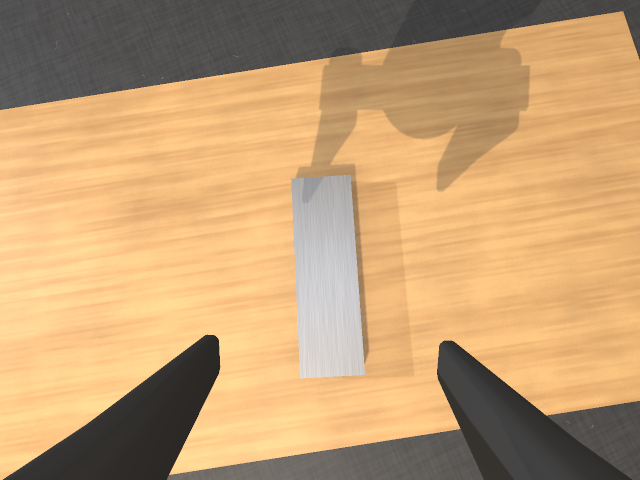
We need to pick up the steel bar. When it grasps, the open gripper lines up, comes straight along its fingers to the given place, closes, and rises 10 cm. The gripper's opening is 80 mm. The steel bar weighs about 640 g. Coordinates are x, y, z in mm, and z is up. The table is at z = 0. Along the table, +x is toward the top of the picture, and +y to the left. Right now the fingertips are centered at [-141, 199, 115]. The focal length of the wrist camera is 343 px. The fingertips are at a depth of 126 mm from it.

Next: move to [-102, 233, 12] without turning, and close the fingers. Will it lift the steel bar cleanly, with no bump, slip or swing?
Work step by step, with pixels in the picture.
Open fingertips: [220, 269] and [337, 271]
Their height above the table: 12 mm
Way in: a finger hits the steel bar at [339, 282].
Answer: No
